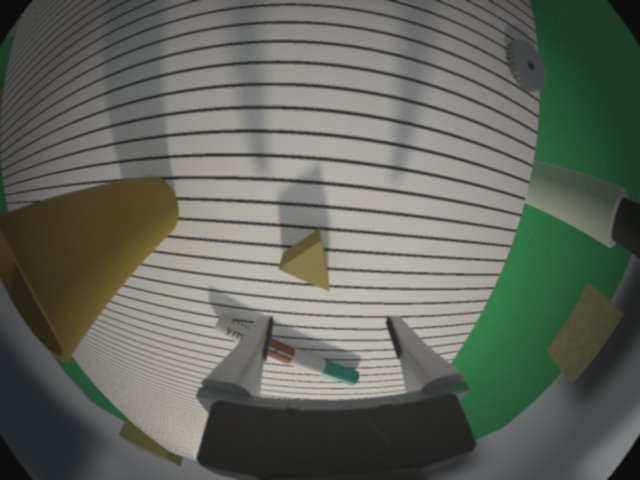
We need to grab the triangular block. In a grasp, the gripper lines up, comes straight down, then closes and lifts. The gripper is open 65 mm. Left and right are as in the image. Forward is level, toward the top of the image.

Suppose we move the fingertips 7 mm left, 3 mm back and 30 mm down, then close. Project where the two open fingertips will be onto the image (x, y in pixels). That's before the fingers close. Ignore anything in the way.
(270, 292) and (365, 293)

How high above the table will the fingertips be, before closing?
9 mm

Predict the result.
The fingers miss it, and close on air.

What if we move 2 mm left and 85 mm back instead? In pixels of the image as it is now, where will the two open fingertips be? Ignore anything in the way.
(285, 391) and (364, 391)

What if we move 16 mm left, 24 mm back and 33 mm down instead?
(263, 311) and (350, 313)

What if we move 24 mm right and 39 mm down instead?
(316, 281) and (404, 280)

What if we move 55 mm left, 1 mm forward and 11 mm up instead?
(181, 324) and (289, 335)
